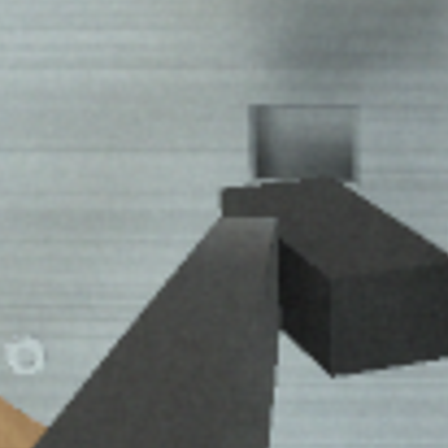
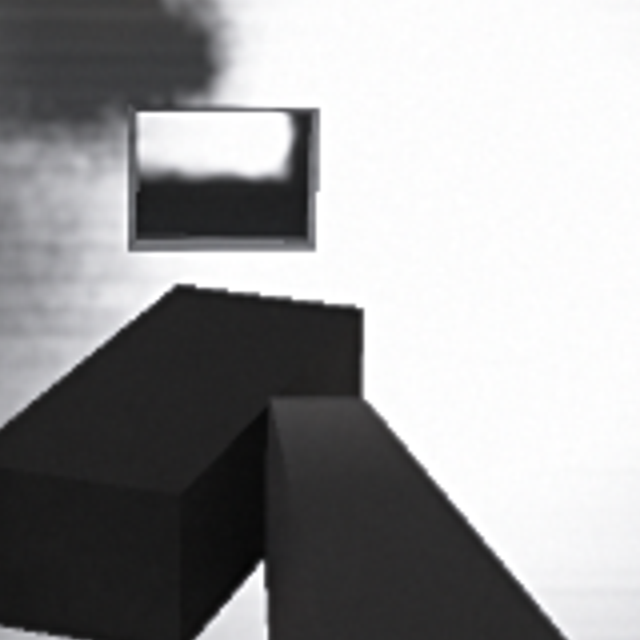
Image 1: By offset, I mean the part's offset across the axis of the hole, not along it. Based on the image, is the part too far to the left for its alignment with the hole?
Yes
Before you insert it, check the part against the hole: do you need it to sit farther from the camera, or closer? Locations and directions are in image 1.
Farther
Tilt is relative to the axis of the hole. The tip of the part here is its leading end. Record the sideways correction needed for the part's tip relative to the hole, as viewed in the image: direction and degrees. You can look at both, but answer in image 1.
Right, 22.0°
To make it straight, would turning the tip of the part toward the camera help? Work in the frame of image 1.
Yes
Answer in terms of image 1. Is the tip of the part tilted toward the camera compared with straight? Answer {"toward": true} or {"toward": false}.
{"toward": false}
